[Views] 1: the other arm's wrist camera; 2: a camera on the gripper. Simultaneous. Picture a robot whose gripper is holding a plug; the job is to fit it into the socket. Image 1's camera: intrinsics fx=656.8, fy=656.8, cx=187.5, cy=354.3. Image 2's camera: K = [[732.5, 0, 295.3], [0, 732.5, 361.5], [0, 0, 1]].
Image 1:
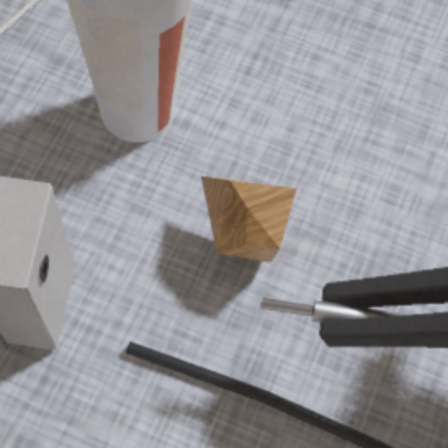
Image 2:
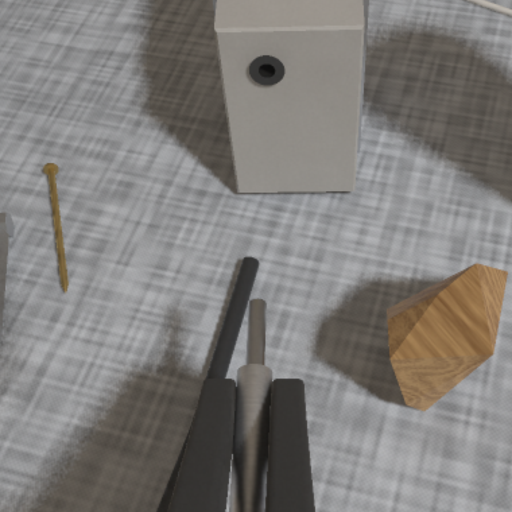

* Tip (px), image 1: (260, 303)
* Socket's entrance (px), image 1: (45, 268)
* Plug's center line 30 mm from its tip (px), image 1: (348, 316)
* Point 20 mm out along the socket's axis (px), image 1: (103, 277)
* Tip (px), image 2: (257, 301)
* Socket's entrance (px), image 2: (266, 70)
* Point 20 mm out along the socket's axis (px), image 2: (264, 123)
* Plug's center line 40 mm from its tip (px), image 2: (250, 471)
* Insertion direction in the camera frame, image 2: [0.01, -0.87, 0.50]
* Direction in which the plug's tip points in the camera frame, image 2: [0.01, -0.87, 0.50]
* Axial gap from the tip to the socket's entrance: 74.2 mm
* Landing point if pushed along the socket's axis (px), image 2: (267, 76)
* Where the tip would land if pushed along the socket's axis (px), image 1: (45, 271)
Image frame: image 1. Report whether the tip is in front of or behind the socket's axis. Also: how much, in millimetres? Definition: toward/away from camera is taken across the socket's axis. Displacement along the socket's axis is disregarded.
Behind, 1.5 mm
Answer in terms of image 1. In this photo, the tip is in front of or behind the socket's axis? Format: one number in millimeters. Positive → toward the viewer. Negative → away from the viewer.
-1.5
